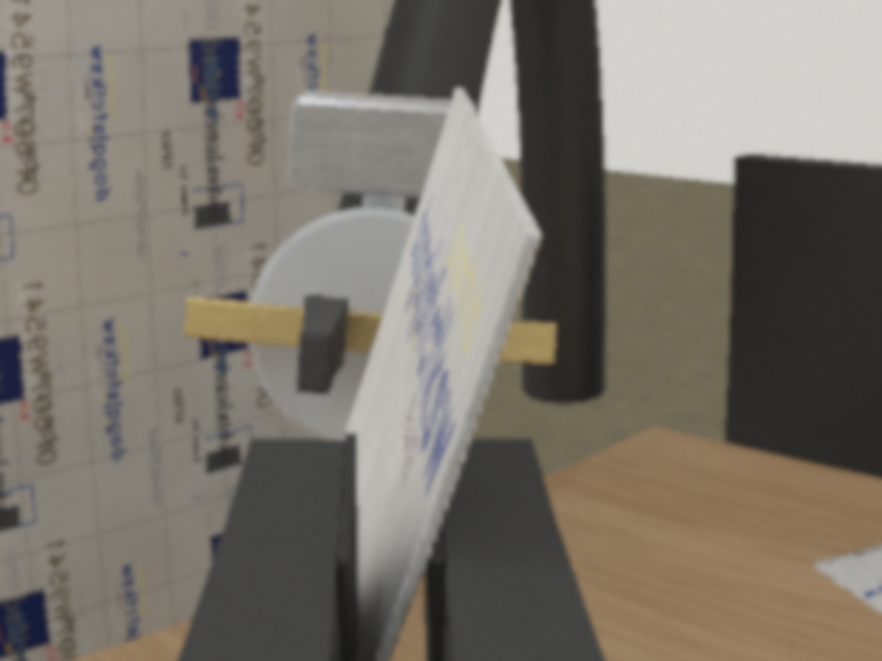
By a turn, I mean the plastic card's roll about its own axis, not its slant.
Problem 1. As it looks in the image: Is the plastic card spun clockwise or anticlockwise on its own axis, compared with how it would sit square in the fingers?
clockwise
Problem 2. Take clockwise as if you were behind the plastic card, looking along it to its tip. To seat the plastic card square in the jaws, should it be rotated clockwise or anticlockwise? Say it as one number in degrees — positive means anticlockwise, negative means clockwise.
17
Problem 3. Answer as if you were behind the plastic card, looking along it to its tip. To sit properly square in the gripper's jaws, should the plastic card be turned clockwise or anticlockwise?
anticlockwise
